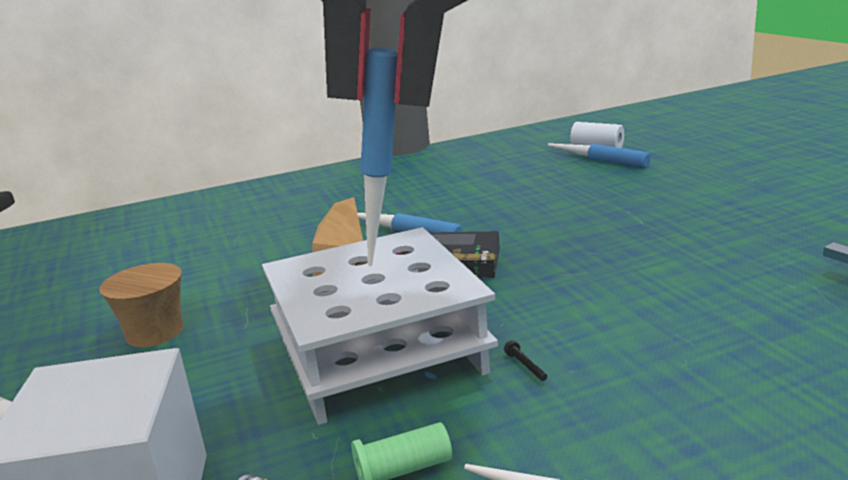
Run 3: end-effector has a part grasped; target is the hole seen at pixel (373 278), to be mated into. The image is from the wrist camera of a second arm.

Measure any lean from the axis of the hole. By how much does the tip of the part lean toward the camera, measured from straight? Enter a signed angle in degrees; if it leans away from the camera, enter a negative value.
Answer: -2°
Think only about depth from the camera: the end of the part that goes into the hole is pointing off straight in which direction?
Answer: Away from the camera
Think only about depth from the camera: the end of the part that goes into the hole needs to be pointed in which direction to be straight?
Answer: Toward the camera
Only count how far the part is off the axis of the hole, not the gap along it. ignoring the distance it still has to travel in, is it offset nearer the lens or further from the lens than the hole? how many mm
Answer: nearer the lens, 10.8 mm
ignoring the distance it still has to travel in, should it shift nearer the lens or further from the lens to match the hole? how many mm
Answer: further from the lens, 10.8 mm
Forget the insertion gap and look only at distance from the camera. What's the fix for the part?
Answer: Move it away from the camera.
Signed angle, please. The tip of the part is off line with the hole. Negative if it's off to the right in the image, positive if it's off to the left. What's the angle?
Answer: 10°
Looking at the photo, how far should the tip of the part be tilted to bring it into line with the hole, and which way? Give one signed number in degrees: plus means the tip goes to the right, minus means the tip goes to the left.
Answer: 10°
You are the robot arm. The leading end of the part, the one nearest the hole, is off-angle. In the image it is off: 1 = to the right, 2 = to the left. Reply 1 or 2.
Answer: 2
